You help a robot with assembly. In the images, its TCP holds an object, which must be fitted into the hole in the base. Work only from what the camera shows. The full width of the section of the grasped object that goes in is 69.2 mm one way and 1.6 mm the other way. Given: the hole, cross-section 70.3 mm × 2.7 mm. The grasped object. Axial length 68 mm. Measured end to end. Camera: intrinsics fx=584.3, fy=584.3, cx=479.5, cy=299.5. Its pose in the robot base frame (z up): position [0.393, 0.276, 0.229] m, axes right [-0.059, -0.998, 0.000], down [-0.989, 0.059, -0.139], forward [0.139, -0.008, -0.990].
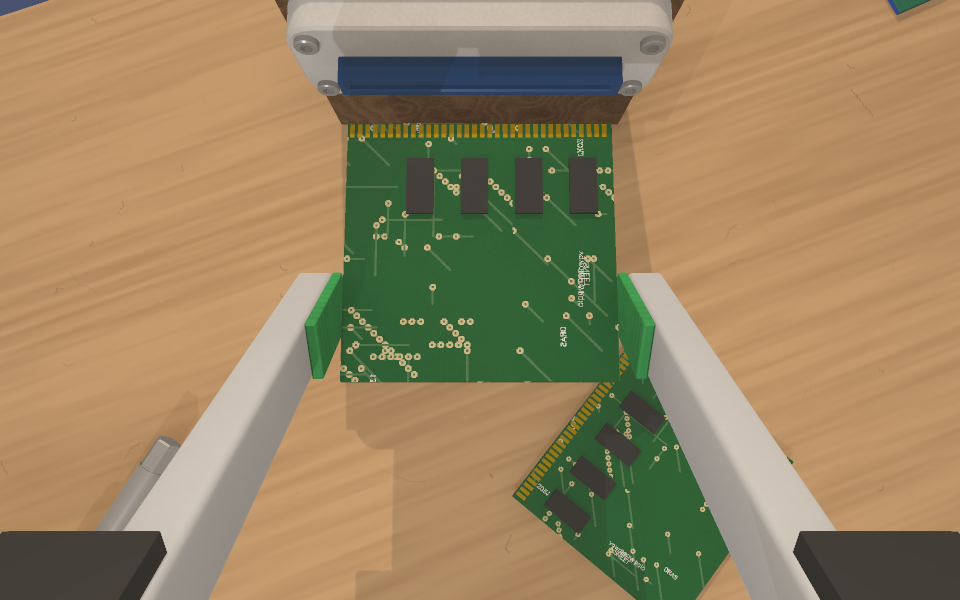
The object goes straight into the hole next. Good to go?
Yes. It's lined up and straight, so push it straight in.

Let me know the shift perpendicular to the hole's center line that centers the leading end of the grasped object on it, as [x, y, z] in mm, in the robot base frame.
[0.0, -0.1, -0.1]

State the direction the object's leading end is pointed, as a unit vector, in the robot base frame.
[1.00, -0.06, 0.00]

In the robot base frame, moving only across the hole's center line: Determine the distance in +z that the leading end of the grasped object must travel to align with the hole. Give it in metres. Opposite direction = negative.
0.000
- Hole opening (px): (480, 88)
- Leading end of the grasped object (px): (479, 124)
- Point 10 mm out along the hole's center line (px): (480, 123)
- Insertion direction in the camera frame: [0.00, -0.99, 0.14]
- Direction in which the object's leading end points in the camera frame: [0.00, -0.99, 0.14]
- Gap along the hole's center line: 0.010 m
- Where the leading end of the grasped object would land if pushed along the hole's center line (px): (479, 88)
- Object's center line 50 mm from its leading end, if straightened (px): (479, 312)
